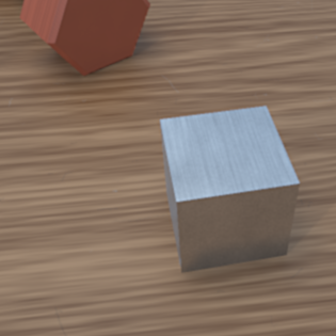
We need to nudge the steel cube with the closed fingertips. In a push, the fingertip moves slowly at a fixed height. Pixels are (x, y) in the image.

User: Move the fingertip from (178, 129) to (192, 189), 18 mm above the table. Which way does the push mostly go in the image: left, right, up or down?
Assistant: down

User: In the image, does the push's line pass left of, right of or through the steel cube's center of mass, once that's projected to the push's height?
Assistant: Left of it

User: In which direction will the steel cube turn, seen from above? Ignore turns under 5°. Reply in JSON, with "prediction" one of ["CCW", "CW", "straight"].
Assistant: {"prediction": "CCW"}
